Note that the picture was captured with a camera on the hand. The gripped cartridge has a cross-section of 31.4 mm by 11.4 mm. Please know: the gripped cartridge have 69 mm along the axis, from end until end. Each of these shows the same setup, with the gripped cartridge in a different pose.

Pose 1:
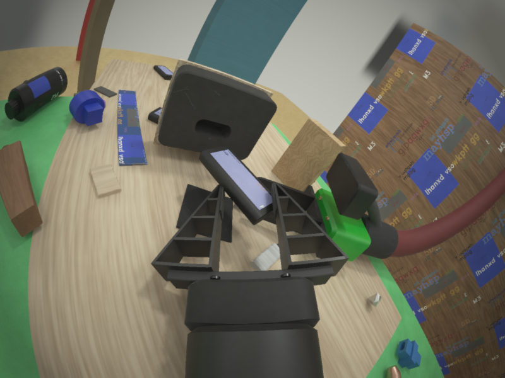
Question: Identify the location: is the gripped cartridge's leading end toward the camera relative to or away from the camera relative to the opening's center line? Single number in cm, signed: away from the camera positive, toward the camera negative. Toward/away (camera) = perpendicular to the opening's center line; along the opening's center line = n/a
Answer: 0.39
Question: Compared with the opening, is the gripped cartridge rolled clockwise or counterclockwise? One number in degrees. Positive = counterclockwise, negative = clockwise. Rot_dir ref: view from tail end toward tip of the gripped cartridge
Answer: 3
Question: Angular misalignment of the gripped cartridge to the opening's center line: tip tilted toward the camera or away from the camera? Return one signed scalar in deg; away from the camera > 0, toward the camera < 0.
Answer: -17
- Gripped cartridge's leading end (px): (214, 152)
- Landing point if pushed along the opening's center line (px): (209, 134)

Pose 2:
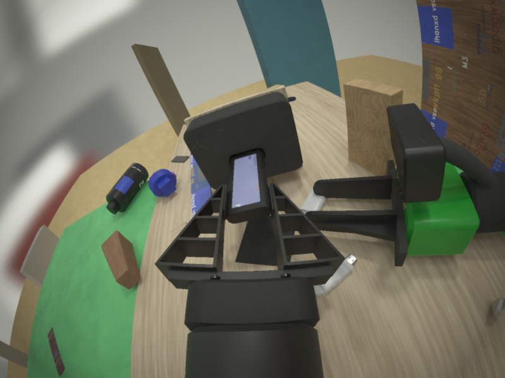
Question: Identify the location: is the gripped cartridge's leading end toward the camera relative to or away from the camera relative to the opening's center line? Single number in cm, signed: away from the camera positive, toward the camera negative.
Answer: -0.09
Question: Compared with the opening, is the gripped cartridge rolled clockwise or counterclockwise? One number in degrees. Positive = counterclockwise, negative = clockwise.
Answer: 0
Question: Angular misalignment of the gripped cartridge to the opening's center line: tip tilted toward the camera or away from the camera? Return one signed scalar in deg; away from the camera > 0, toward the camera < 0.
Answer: 0
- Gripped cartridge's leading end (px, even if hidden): (247, 158)
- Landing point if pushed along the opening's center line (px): (247, 157)

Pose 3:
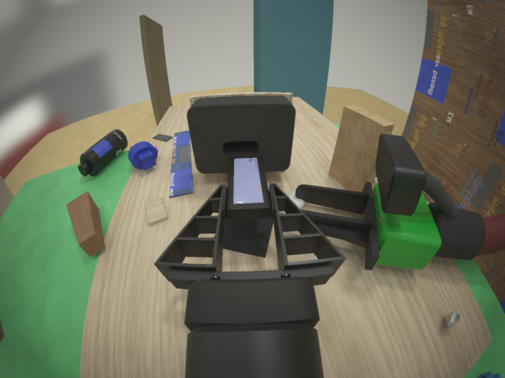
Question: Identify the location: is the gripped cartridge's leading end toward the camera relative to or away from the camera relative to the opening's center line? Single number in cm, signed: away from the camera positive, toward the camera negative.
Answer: 0.58
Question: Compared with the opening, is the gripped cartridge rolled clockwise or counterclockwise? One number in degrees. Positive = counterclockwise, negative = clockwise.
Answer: 0
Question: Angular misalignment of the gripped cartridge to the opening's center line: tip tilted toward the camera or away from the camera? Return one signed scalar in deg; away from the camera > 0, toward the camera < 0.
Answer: 2
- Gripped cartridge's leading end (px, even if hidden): (245, 160)
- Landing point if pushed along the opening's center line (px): (245, 153)

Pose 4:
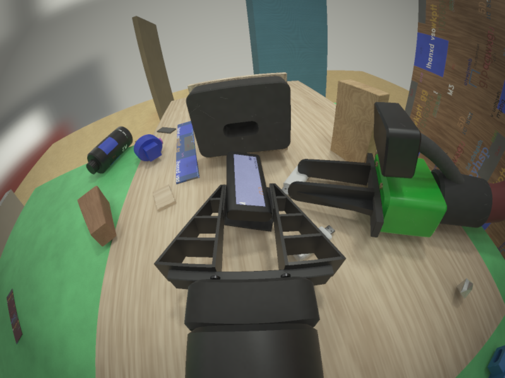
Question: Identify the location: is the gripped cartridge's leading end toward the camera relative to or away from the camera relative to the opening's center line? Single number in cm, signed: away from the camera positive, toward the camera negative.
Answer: 1.47
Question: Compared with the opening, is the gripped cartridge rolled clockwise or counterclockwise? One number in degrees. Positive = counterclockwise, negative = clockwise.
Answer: -18
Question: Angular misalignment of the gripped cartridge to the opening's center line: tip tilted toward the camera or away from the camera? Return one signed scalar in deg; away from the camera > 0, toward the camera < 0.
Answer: 0
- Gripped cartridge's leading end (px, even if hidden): (243, 157)
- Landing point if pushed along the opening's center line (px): (242, 141)
